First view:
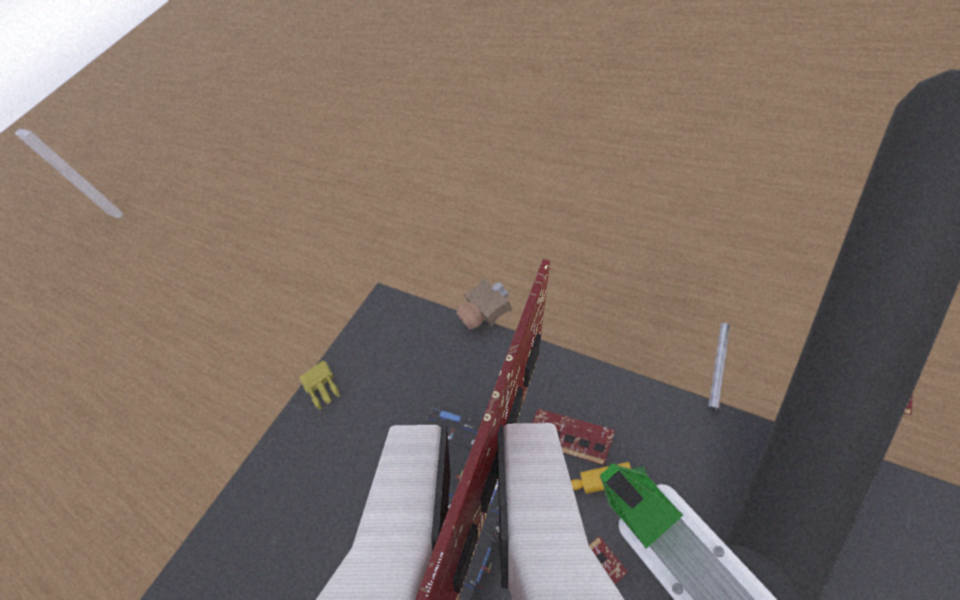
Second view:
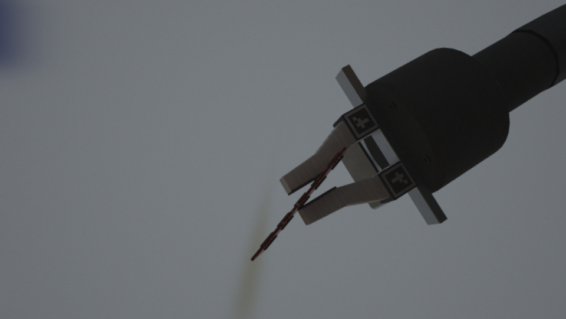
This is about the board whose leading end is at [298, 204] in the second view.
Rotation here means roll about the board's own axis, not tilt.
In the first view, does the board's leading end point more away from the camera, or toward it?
away
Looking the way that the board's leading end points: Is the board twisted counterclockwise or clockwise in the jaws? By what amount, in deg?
clockwise, 19.0 degrees
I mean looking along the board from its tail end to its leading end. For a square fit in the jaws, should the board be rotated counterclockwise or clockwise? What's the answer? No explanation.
counterclockwise
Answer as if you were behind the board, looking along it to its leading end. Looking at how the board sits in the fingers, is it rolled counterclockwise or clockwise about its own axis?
clockwise
